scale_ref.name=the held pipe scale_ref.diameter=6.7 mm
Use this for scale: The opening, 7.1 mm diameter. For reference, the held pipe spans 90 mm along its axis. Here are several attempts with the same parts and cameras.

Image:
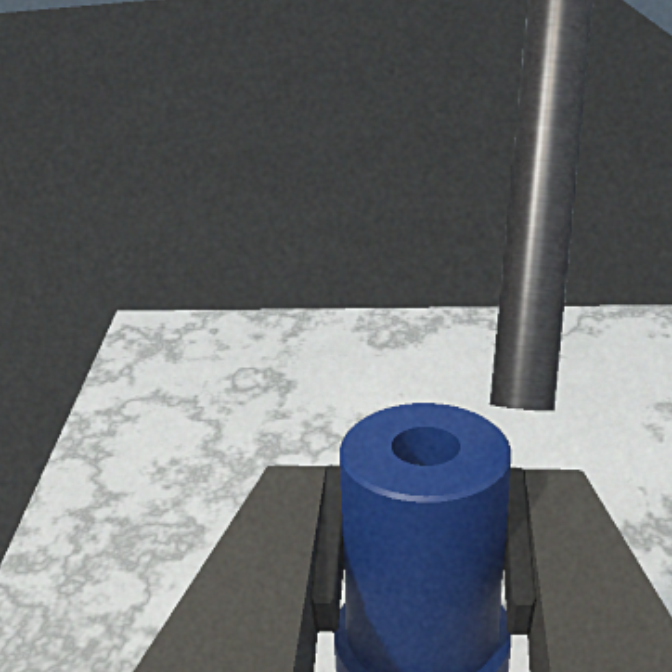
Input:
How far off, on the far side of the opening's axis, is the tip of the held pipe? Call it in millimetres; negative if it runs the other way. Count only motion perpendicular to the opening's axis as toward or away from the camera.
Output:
+2.7

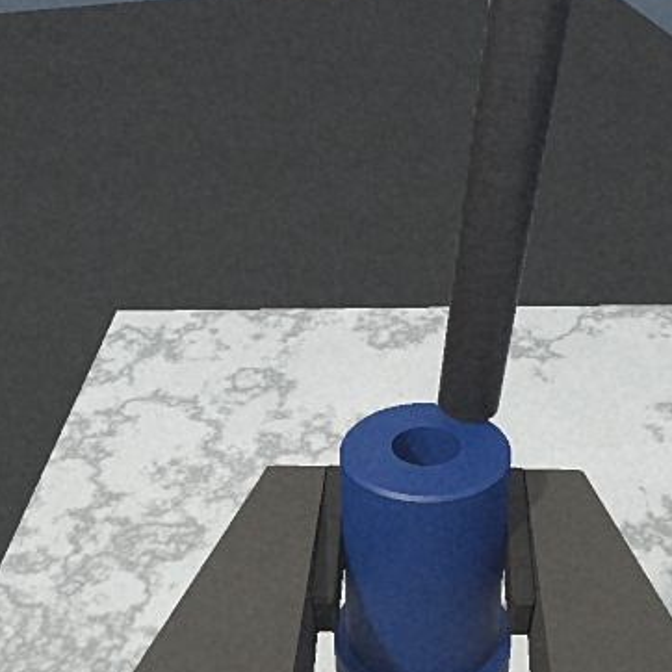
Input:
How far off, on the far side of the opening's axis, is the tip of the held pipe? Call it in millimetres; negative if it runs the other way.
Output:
+6.7

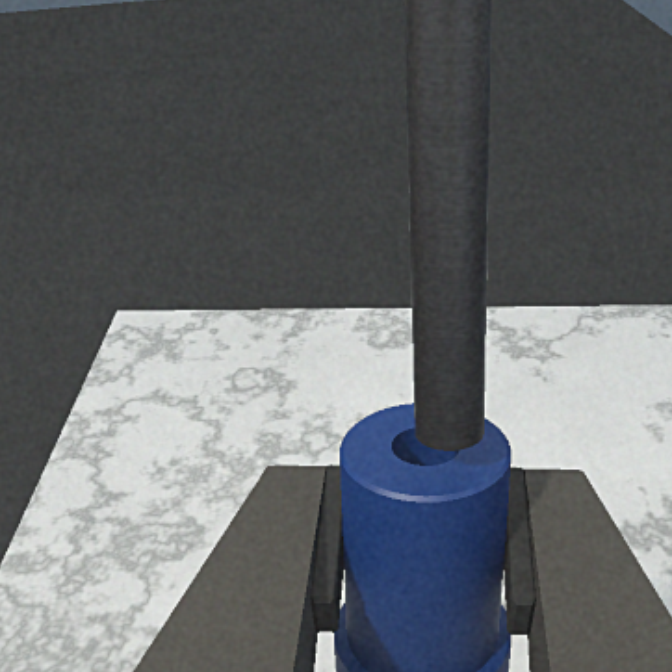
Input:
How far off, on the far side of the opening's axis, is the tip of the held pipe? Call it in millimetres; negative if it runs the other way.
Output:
-3.8

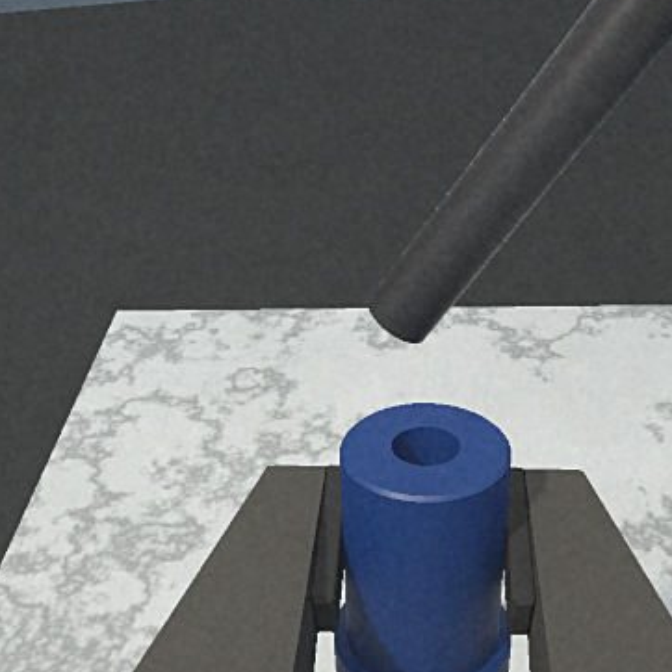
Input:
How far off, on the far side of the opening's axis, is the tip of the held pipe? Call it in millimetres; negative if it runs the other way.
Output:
+1.7

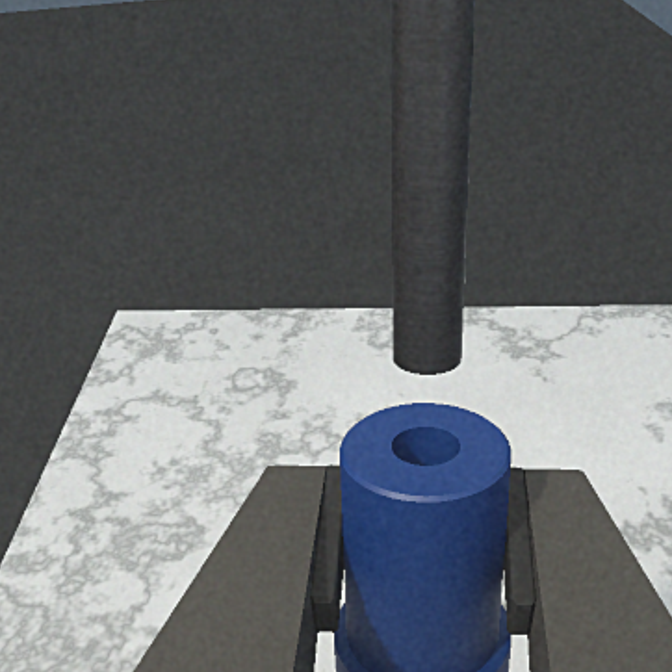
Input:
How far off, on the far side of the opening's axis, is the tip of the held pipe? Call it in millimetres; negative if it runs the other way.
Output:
0.0

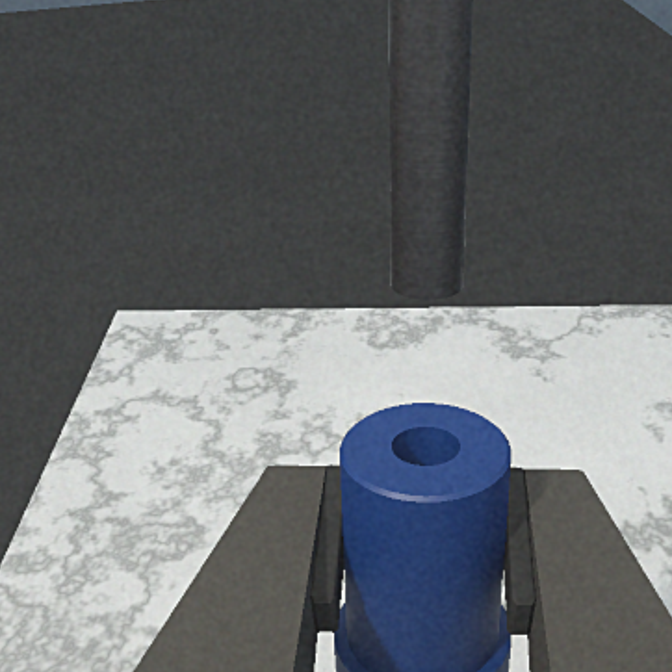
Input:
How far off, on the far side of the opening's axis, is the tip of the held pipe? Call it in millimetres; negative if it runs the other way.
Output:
+0.1

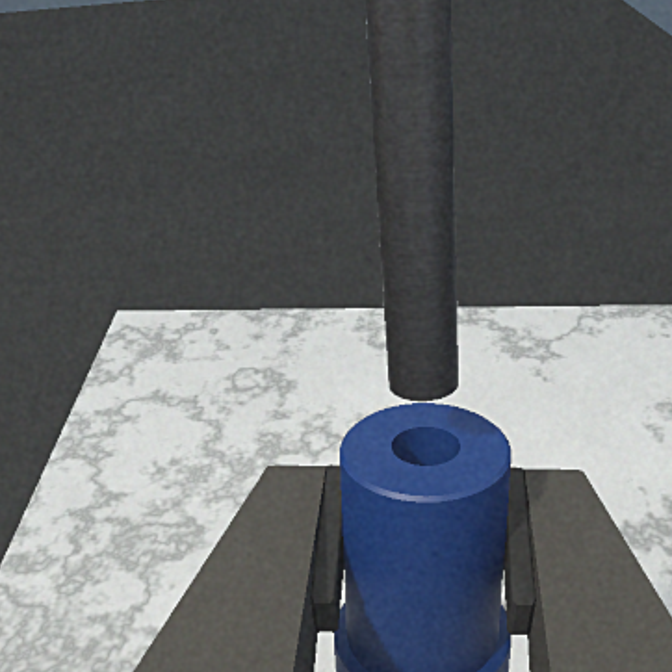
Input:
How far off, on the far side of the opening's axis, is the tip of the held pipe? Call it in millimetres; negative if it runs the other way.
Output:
-2.3

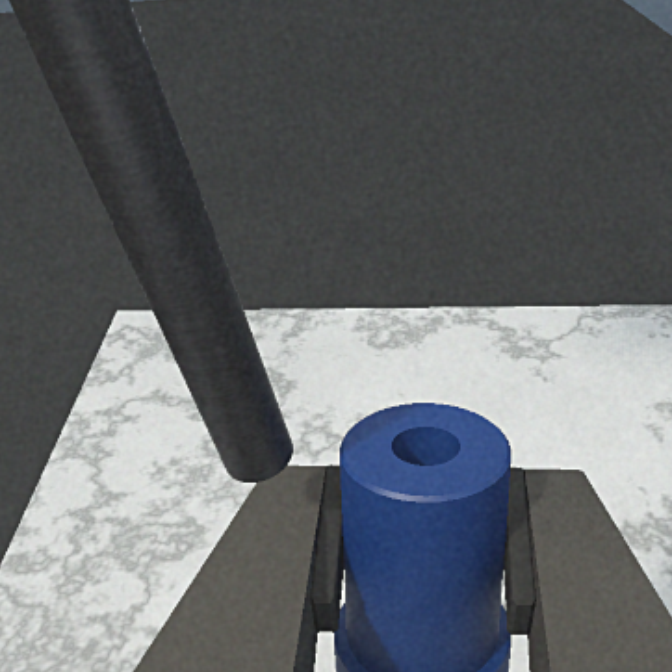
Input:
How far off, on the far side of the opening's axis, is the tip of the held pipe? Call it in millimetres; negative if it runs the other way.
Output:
-3.6
